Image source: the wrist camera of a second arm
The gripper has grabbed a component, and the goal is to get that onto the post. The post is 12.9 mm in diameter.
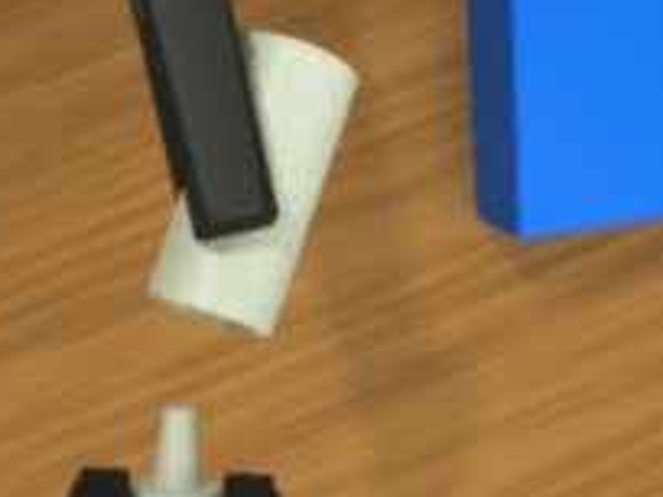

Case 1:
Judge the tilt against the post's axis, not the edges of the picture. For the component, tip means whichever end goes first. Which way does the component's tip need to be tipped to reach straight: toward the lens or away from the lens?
Away from the lens, by 11°.
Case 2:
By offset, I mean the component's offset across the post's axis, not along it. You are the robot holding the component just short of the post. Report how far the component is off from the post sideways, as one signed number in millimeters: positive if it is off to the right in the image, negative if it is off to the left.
+3 mm
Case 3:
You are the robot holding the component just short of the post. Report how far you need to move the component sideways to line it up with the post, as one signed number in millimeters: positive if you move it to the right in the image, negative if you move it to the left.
-3 mm
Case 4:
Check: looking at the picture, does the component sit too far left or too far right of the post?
Too far right
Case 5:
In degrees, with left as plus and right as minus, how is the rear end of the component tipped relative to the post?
-16°
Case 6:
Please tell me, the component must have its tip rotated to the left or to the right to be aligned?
To the right.
